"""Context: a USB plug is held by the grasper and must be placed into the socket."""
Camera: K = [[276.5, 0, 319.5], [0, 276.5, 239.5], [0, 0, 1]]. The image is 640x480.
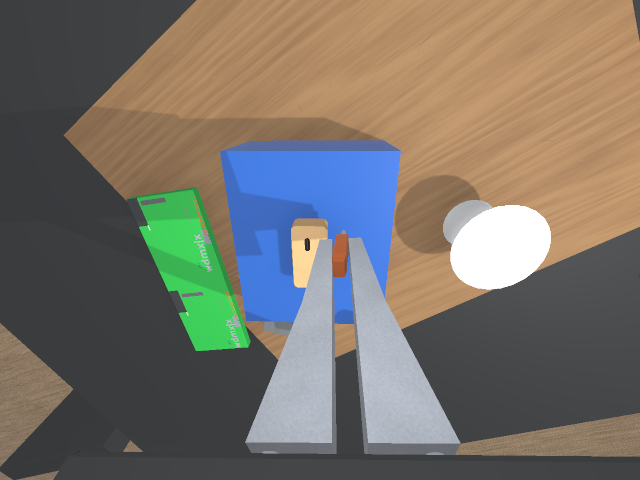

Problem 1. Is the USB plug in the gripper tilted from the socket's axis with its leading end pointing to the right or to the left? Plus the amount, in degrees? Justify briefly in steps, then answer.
Leading end at (343, 236)
30 mm back along its center line: (339, 263)
If it were straight, that would be at (345, 261)
The difference has a component of 5.2 px to the left
At about 2.05 px/mm, that's 5.2 / 2.05 = 2.5 mm
Its tail end leans asin(2.5 / 30) = 5° that way, so its leading end points to the right
Final answer: Right, 5°

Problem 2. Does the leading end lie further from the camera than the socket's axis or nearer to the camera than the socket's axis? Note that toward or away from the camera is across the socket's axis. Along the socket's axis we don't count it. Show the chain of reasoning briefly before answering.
Leading end at (343, 236), socket at (307, 244)
Gap along the axis ≈ 7.2 mm
Pushed straight in, it lands at (343, 231)
Its miss has a component of 16.4 px nearer to the camera
Scale that way ≈ 1.47 px/mm
Offset = 16.4 / 1.47 = 11.2 mm
Final answer: Nearer

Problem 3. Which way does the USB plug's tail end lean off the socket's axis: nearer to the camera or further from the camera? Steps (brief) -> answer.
If it were straight, the USB plug would be seen about 24° from end-on
It's seen about 26° from end-on
Its tail end leans 26 - 24 = 2° further from the camera, so its leading end points nearer to the camera
Final answer: Further

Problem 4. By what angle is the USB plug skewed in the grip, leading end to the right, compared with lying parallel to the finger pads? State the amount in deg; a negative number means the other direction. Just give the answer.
6

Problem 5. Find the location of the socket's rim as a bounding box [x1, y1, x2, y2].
[304, 238, 309, 251]

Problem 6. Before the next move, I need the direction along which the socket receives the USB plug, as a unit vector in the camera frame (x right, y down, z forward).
[0.06, -0.42, 0.91]

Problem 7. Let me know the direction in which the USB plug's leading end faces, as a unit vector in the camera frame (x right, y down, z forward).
[0.14, -0.44, 0.88]
